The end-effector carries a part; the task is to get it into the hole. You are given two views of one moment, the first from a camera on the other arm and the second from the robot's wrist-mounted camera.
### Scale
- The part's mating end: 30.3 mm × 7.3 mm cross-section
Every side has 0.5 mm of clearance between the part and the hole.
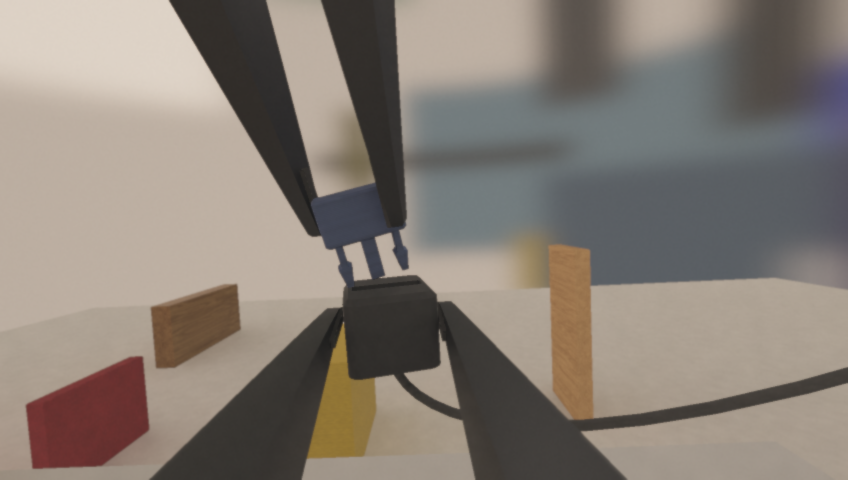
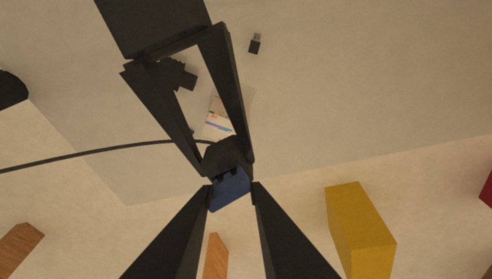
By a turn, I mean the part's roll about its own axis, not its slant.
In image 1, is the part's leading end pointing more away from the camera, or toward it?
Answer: Away

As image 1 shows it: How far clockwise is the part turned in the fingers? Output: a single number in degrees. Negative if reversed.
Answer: -28

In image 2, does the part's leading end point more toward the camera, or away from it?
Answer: Away
